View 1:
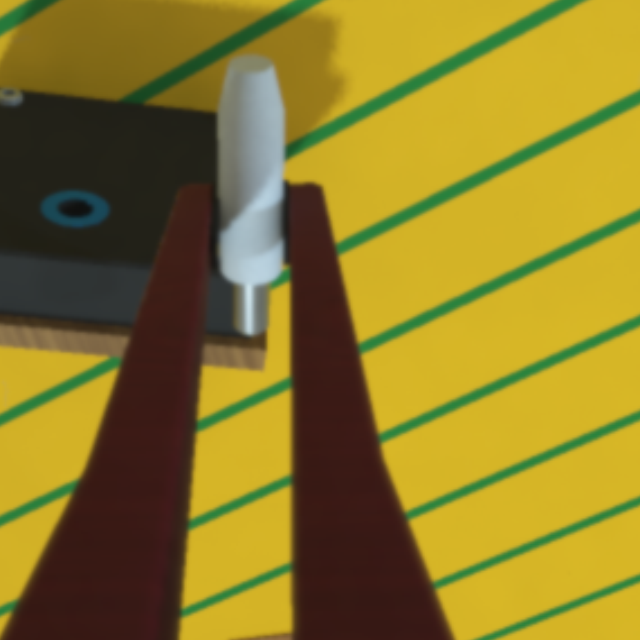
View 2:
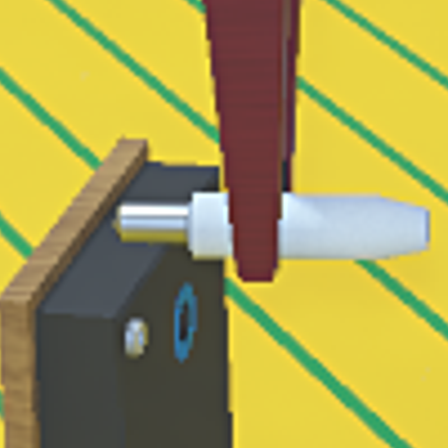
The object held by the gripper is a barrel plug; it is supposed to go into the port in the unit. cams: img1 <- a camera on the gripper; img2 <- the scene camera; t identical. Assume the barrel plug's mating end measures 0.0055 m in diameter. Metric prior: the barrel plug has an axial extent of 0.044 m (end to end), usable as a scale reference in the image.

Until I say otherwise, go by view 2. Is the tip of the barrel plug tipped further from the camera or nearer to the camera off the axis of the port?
Nearer
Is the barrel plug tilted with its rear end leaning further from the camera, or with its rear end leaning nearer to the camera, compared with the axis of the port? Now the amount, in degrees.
Further, 6°
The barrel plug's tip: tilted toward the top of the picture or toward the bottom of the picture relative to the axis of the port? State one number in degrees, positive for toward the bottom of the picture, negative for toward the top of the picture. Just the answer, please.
+3
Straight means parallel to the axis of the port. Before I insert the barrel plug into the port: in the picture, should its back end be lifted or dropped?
Dropped
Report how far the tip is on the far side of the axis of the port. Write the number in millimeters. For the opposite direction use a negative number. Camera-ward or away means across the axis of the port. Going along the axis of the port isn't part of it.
-40
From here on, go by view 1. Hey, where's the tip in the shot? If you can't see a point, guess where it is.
(251, 327)
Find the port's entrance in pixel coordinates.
(75, 208)
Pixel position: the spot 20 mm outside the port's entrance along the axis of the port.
(79, 103)
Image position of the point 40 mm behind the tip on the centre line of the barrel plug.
(251, 88)
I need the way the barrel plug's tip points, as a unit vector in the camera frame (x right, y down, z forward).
[-0.02, 0.85, 0.52]
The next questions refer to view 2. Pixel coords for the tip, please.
(117, 222)
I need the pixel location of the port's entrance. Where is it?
(184, 322)
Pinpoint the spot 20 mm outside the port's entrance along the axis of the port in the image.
(314, 331)
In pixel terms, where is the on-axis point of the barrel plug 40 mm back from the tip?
(401, 228)
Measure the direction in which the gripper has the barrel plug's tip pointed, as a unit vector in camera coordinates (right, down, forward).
[-0.99, 0.00, 0.14]
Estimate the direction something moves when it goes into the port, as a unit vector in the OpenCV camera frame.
[-0.97, -0.03, 0.24]
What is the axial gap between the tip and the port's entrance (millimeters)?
0 mm
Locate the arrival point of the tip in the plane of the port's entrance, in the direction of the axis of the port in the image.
(115, 222)
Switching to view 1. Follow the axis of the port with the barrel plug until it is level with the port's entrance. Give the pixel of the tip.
(251, 329)
